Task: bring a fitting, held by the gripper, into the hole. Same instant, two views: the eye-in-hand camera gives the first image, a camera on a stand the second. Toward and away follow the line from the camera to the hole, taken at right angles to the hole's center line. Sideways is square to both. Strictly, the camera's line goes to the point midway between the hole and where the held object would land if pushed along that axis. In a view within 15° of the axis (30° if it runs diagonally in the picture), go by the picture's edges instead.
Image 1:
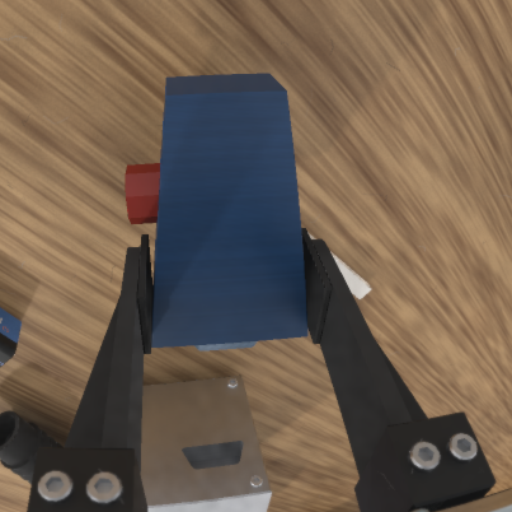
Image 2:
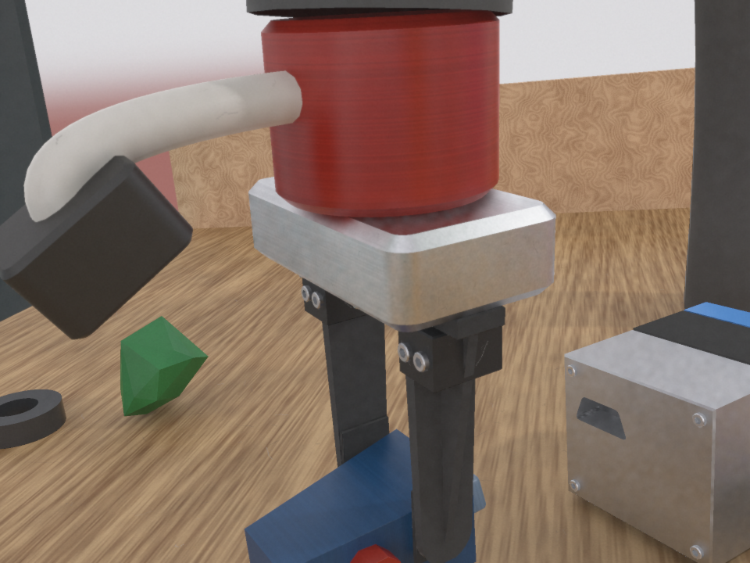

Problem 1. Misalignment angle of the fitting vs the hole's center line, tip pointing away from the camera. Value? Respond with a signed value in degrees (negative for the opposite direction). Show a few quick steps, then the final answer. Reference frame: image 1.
If it were straight, the fitting would be seen about 44° from end-on
It's seen about 46° from end-on
Its rear end leans 46 - 44 = 2° away from the camera, so its tip points toward the camera
Answer: -2

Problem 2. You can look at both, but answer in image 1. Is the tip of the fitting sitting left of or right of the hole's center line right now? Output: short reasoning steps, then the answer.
Tip at (224, 337), hole at (214, 455)
Gap along the axis ≈ 67.8 mm
Pushed straight in, it lands at (219, 447)
Its miss has a component of 4.2 px right
Scale that way ≈ 2.36 px/mm
Offset = 4.2 / 2.36 = 1.8 mm
Answer: Right

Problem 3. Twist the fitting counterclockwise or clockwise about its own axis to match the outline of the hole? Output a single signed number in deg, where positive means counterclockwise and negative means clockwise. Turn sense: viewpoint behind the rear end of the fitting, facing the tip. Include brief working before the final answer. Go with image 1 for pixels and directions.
Across its tip, its midline runs from (187, 340) to (261, 335)
Matched to the hole, that would run from (187, 342) to (261, 333)
So it's rolled about 5° clockwise
Answer: 5

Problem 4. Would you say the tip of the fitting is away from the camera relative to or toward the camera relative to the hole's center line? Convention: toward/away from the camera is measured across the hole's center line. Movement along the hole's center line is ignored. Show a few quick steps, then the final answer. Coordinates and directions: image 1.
Image 1: tip at (224, 337), hole at (214, 455)
Image 2: tip at (463, 478), hole at (600, 416)
Let g be the gap along the axis, d the offset away from image 1's camera, and s the offset to the right in image 1
s ≈ 1.8 mm
In image 1 it looks 37.8 mm out along the axis: 0.5 g + 0.86 d - 0.01 s = 37.8
In image 2 it looks 54.4 mm out along the axis: 0.76 g + 0.47 d + 0.45 s = 54.4
Solving: g = 67.6 mm, d = 4.7 mm
Answer: Away

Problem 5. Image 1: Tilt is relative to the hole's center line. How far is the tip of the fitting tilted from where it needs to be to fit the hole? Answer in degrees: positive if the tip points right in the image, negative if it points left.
+2°

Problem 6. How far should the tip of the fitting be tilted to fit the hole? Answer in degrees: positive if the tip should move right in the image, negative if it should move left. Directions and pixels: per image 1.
-2°
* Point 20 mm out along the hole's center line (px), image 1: (215, 430)
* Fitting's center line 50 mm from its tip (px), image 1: (224, 198)
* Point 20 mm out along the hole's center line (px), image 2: (563, 431)
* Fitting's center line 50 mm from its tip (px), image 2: (348, 534)
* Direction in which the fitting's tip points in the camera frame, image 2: [0.83, -0.26, 0.49]
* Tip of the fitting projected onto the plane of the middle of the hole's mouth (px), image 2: (595, 422)

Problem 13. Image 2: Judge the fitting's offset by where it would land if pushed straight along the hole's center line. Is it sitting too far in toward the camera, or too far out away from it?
Too far out away from it

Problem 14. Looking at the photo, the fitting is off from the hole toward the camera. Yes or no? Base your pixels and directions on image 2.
No
